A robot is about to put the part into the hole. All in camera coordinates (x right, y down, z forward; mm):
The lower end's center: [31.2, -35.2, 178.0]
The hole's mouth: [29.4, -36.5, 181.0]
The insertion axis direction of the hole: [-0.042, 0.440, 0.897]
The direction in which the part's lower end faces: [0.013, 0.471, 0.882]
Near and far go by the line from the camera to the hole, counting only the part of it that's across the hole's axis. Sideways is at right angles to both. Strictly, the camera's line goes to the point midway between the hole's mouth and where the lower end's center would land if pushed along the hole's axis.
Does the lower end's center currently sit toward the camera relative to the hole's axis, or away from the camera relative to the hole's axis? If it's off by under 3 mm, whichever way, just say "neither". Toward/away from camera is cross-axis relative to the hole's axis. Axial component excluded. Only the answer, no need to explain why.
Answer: neither

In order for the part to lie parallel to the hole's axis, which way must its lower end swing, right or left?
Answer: left

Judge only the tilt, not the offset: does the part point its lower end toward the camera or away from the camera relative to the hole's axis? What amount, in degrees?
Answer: toward, 1°

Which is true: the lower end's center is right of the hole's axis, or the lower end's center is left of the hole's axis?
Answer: right
